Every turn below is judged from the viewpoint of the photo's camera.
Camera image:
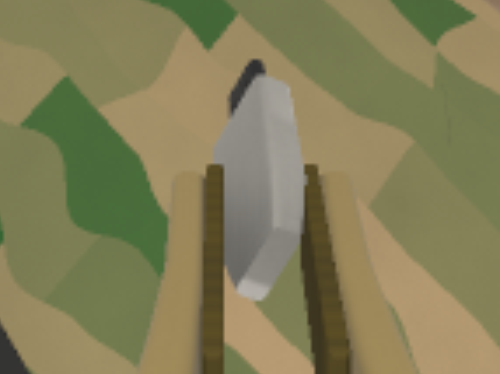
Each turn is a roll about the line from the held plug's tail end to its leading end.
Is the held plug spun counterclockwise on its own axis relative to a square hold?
no
